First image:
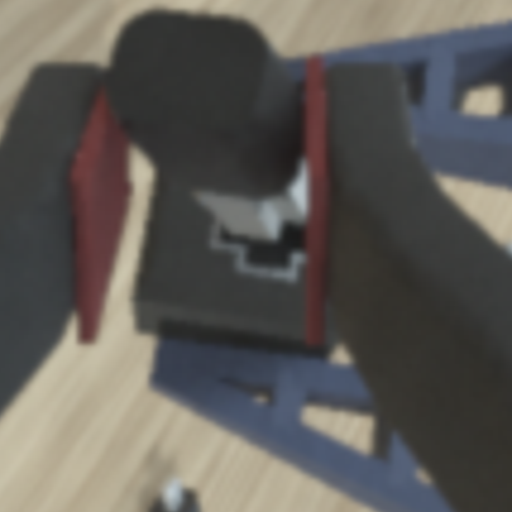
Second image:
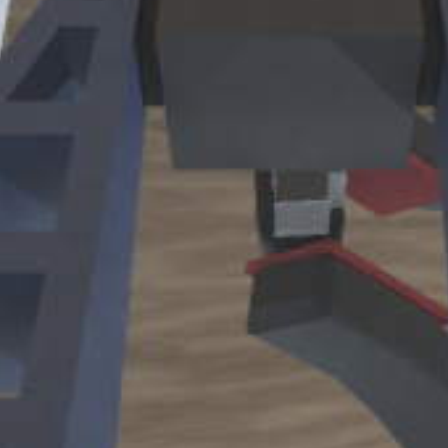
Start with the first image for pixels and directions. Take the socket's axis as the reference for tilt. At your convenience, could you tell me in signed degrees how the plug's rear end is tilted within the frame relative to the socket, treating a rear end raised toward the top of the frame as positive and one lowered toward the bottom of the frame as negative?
+1.9°
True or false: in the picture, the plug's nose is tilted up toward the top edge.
False
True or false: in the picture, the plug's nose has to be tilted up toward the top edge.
True
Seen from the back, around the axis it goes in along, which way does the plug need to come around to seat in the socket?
Counterclockwise
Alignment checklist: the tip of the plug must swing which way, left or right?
left
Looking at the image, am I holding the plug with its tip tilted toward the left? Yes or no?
No
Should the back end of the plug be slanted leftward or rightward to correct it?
It should be slanted rightward.
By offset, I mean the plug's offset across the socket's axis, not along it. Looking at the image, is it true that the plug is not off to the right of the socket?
Yes
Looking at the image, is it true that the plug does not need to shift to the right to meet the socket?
No
